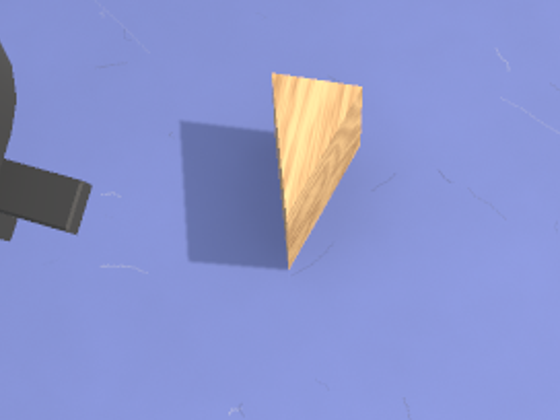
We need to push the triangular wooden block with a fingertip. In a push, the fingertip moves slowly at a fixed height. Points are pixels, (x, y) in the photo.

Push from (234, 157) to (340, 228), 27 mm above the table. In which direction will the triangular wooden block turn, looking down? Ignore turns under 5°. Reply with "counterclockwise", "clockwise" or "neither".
counterclockwise

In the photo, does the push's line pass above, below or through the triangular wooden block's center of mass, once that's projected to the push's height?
Below it

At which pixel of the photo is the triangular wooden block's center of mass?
(307, 153)

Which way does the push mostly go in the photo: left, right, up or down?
right
